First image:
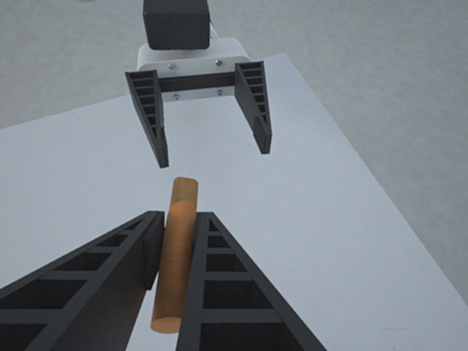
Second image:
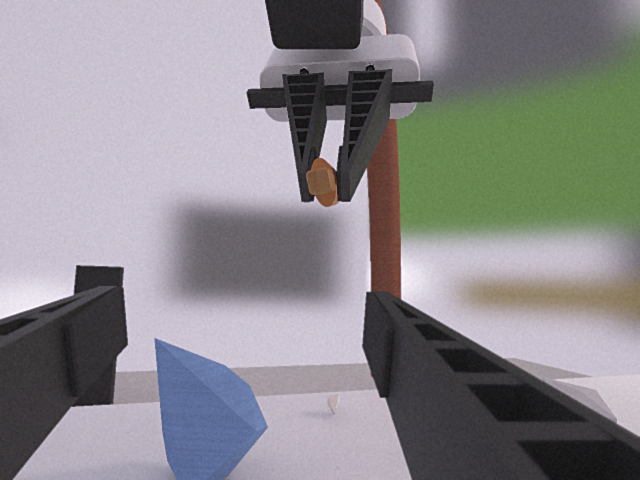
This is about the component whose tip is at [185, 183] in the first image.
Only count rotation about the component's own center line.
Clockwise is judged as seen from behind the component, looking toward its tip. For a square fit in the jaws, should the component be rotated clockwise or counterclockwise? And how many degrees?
counterclockwise, 11 degrees
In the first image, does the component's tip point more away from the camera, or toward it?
away
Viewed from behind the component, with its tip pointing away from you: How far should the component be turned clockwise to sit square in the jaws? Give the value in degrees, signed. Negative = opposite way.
-11
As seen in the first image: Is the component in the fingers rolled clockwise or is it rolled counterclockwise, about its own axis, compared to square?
clockwise
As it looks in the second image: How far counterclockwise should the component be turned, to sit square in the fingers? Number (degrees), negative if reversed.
-11
